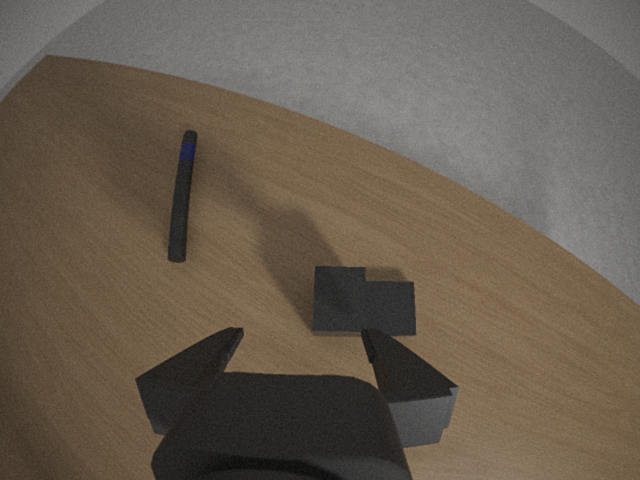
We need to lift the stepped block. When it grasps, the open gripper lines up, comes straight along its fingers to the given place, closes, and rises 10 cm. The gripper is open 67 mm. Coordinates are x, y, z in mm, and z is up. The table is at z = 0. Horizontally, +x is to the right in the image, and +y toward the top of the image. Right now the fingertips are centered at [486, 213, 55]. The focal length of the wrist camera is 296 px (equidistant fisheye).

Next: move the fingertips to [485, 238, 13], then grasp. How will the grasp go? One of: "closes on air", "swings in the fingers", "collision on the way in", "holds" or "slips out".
collision on the way in

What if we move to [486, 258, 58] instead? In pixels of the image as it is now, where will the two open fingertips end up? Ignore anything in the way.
[247, 257] and [359, 257]

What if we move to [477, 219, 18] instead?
[245, 328] and [340, 329]

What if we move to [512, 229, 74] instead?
[285, 299] and [413, 297]

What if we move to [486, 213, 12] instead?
[258, 338] and [352, 338]

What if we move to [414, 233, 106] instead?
[94, 268] and [207, 273]

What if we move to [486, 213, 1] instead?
[261, 338] and [351, 338]

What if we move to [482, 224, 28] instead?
[248, 319] and [349, 321]

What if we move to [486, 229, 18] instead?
[257, 314] and [353, 315]
